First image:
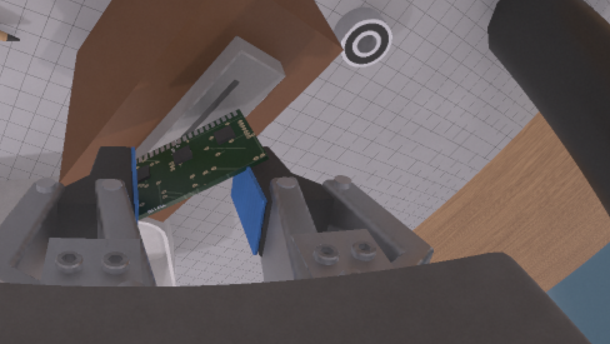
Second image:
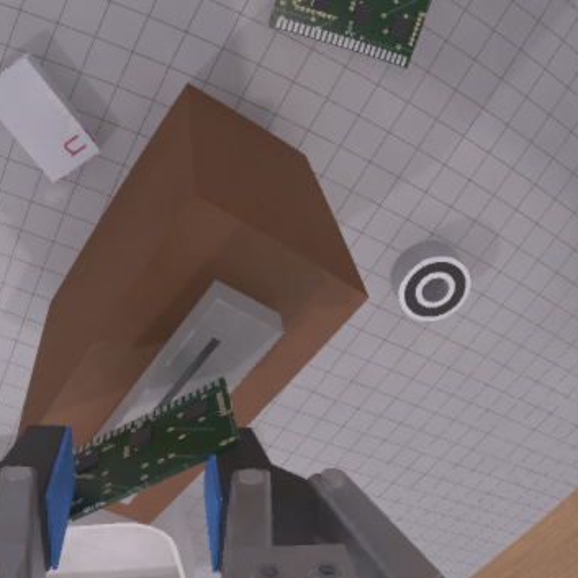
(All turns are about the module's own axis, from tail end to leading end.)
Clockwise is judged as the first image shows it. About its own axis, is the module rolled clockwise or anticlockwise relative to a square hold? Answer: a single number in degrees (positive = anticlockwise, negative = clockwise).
28.7

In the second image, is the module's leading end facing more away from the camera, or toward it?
Away

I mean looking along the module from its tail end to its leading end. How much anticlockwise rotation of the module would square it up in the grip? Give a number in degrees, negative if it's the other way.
-28.7
